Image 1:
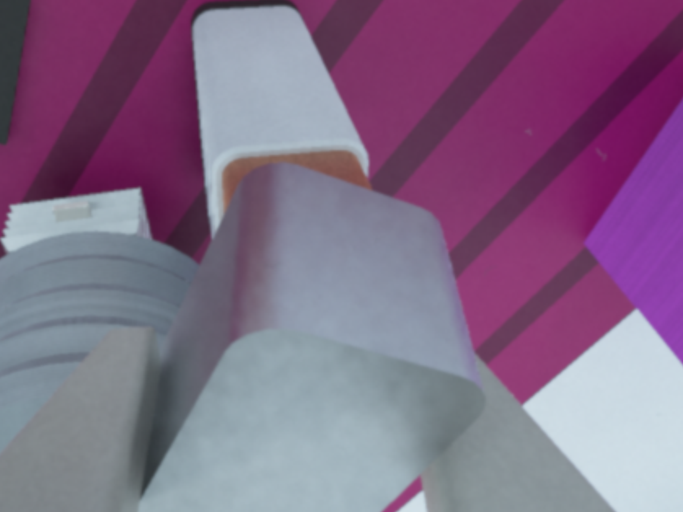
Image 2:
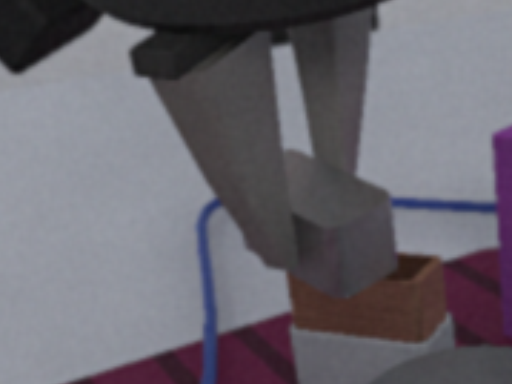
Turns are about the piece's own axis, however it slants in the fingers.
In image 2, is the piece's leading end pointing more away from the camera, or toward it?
Away

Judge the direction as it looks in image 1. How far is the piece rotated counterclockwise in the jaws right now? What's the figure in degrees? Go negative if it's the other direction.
-22.8

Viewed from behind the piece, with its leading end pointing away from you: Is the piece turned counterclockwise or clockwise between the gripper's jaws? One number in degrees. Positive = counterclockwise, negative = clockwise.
-22.8

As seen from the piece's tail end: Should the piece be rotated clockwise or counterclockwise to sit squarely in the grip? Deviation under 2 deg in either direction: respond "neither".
Counterclockwise

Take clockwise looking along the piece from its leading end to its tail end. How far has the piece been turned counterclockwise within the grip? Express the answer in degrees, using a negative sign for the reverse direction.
22.8
